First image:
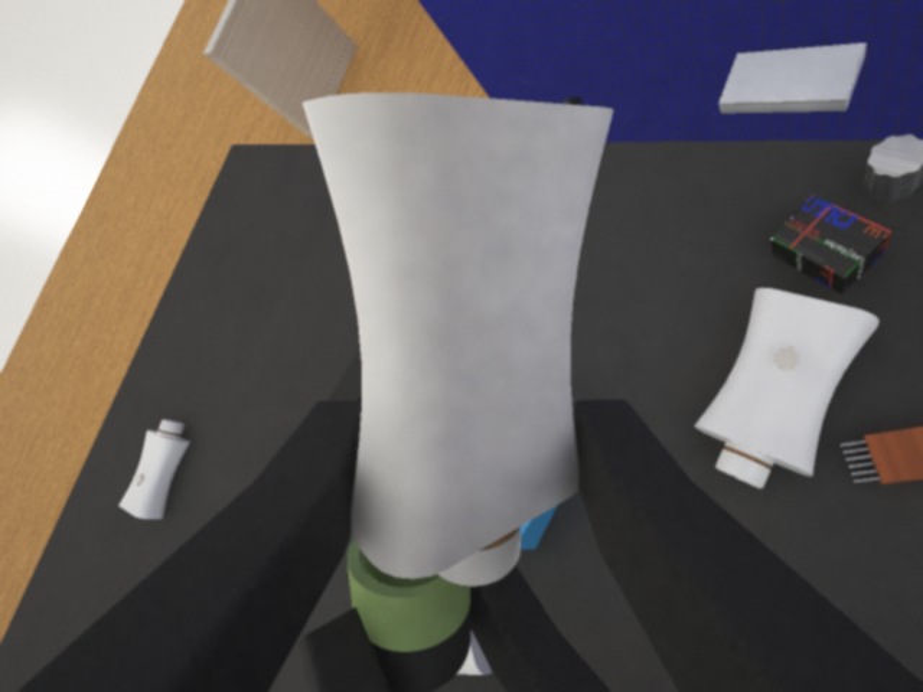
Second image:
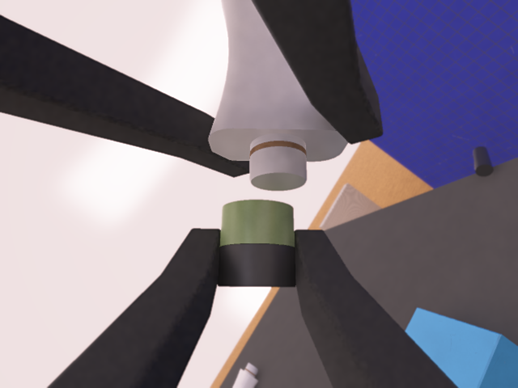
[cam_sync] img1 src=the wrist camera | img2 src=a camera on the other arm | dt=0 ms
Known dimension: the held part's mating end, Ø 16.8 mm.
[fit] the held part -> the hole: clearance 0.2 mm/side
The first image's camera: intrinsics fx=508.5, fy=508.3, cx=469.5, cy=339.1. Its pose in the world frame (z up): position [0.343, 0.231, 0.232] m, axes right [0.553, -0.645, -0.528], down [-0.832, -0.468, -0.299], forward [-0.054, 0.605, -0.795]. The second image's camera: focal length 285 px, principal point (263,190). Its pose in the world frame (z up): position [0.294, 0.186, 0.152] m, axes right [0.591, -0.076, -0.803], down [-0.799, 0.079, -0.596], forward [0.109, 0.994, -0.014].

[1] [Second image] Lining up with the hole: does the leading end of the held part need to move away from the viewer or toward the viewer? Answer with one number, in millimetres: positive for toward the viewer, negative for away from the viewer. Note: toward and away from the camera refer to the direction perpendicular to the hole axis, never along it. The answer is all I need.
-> -11.9
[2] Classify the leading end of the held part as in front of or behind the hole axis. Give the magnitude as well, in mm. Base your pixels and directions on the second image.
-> 11.9 mm in front
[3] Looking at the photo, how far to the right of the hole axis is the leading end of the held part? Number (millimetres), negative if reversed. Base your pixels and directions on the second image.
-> 6.2
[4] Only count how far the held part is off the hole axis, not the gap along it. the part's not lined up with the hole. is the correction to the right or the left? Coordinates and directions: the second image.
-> to the left
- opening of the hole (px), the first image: (409,548)
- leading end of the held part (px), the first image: (472,549)
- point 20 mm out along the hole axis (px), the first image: (404,458)
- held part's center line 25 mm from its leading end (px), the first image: (471,425)
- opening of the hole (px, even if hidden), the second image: (257,209)
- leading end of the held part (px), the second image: (278,182)
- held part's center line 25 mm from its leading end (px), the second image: (277,108)
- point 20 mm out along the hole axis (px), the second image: (258,153)
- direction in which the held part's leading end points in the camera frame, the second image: [-0.01, 0.95, -0.31]
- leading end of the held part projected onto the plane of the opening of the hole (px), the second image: (278,199)
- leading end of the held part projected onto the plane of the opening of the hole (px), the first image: (472,571)
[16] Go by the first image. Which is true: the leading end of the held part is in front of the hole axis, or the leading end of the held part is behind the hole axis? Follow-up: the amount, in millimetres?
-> 6.8 mm in front
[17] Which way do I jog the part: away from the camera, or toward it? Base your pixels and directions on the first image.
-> away
